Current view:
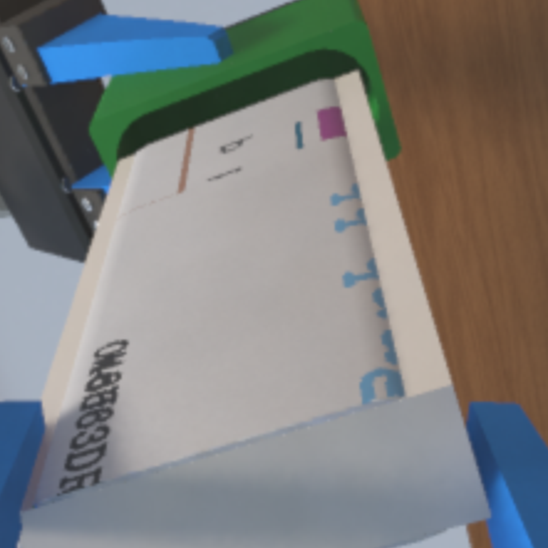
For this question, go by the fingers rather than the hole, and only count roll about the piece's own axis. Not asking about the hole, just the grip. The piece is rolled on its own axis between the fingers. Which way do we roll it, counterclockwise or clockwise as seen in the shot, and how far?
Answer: Clockwise, 21°
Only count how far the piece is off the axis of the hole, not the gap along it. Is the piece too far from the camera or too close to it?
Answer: Too far from the camera, by 1.3 mm.
